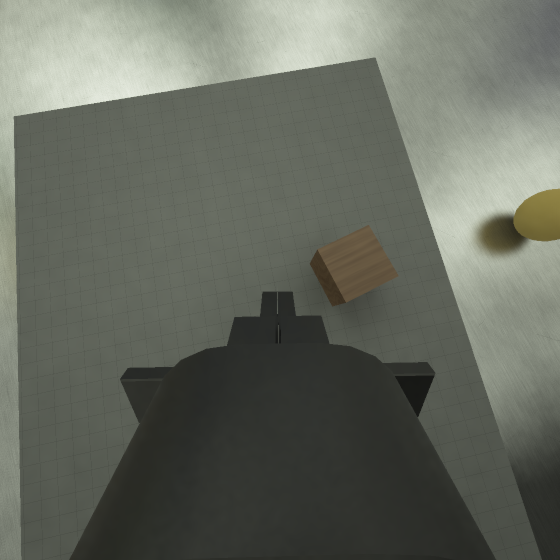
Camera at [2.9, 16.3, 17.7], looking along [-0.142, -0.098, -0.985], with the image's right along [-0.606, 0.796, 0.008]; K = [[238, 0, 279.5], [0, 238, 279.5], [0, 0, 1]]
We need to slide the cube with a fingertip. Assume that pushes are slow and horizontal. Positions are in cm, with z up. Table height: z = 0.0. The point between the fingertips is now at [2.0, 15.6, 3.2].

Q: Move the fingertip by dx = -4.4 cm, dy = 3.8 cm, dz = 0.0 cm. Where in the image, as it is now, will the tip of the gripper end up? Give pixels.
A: [369, 284]

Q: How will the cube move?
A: It slides, and turns counterclockwise by about 50° (seen from above).
